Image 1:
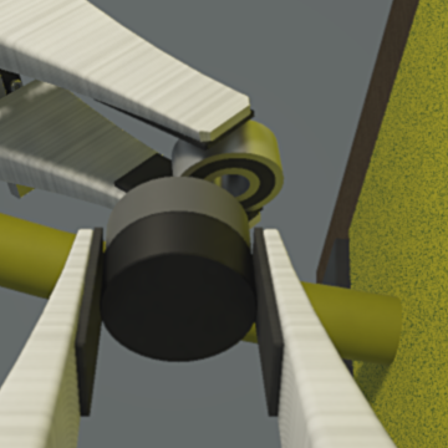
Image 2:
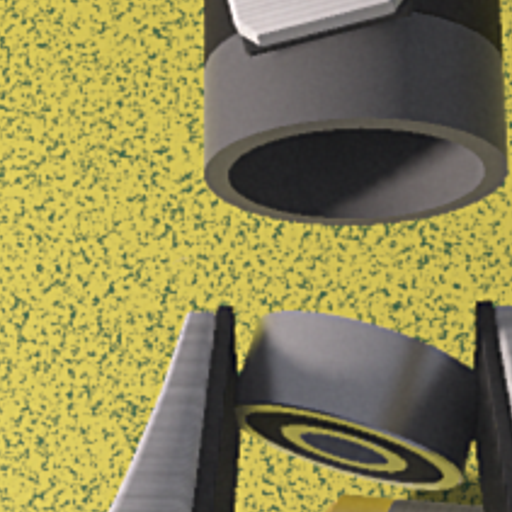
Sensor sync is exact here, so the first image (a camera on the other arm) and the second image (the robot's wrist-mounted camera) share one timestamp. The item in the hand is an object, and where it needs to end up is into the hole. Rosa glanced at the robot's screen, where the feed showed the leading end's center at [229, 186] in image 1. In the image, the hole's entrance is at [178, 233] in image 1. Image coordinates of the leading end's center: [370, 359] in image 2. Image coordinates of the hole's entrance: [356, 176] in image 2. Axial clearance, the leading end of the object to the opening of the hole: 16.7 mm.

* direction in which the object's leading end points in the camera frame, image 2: [0.28, -0.92, 0.29]
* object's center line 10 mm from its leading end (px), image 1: [224, 153]
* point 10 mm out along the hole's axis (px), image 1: [177, 205]
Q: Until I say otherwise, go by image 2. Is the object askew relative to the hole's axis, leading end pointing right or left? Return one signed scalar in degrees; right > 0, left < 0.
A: 17.5
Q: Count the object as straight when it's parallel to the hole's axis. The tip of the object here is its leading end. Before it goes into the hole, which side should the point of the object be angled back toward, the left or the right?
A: It should be angled back toward the left.
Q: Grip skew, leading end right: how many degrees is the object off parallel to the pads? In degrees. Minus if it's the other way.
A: 17.5
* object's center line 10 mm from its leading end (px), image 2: [344, 445]
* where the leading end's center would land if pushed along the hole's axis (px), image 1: [233, 232]
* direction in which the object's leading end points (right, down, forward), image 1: [0.08, 0.84, -0.53]
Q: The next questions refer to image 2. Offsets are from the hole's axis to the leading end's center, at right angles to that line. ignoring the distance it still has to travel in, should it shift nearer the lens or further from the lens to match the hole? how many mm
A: nearer the lens, 12.2 mm
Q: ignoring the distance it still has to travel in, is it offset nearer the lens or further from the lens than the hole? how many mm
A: further from the lens, 12.2 mm
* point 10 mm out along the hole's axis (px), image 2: [358, 268]
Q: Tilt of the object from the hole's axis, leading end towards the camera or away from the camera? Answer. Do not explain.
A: away
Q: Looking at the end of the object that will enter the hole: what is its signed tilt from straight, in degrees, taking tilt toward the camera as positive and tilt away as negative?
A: -2.6°
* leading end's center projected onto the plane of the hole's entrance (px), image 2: [367, 215]
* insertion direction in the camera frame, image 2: [-0.02, -0.97, 0.26]
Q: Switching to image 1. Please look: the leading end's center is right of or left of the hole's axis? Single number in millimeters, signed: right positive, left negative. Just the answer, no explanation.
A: 12.3
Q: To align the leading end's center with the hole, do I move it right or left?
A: left
